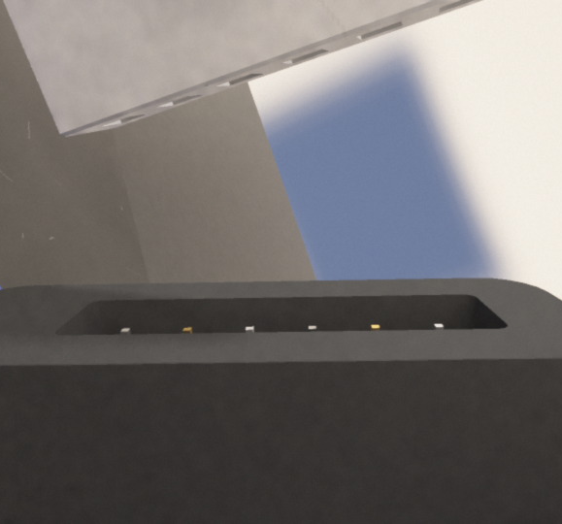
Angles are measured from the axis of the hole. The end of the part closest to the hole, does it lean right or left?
It leans right.
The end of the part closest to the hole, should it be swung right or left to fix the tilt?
It should be swung left.
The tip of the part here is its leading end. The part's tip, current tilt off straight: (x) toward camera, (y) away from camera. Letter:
y
